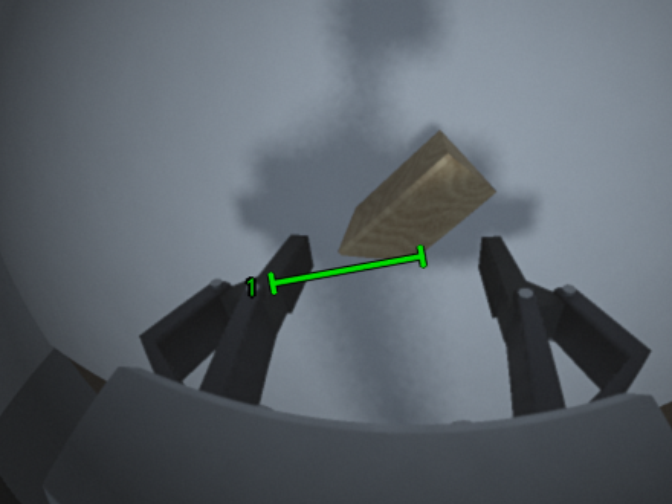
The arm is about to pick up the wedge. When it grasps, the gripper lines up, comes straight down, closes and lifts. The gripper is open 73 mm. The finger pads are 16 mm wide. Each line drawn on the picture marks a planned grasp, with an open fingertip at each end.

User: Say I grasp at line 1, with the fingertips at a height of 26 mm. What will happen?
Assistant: A finger catches its edge, and pushes it aside.
